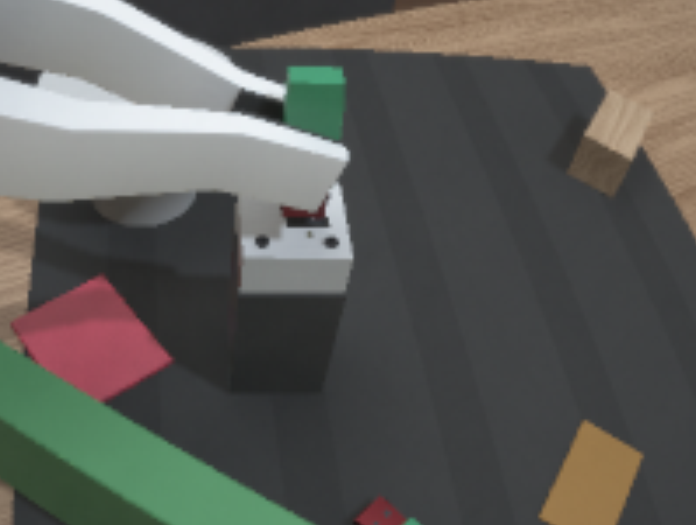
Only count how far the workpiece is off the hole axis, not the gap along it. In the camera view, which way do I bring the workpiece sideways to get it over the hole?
To the right

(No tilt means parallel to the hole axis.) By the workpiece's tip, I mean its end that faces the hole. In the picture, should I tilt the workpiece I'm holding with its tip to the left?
Yes
